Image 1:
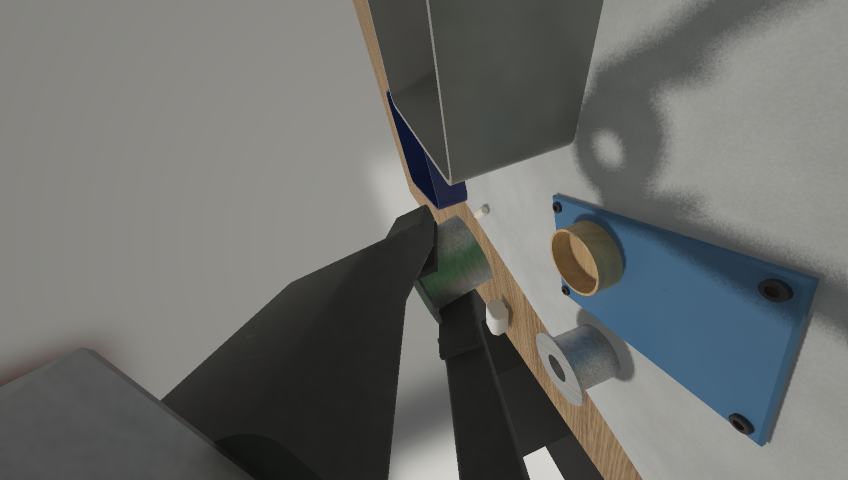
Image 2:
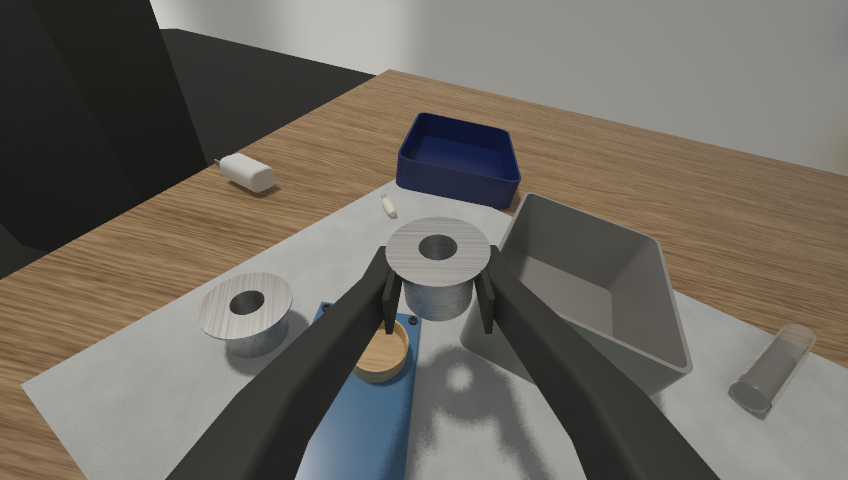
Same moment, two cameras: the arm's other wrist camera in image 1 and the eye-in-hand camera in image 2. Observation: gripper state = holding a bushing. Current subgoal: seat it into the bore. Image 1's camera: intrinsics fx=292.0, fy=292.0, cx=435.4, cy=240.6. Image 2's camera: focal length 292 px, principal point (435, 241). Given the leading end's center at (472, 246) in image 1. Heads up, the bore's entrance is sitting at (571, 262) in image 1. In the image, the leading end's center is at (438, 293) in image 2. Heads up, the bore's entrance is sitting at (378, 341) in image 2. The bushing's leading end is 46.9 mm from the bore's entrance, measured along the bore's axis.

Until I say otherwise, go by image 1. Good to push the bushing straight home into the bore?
Not yet. Swing the bushing's rear end 9.1 degrees toward the top of the picture and 5.4 degrees nearer to the camera, pivoting on its leading end. Move the bushing 23.5 mm toward the bottom of the picture and 12.6 mm further from the camera. Then slide it straight in.
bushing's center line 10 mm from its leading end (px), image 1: (453, 257)
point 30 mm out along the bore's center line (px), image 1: (518, 283)
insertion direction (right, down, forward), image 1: [0.93, -0.34, 0.13]
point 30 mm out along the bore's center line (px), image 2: (380, 309)
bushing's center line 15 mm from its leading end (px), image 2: (438, 271)
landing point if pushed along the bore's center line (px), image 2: (424, 344)
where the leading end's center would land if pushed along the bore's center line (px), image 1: (564, 212)
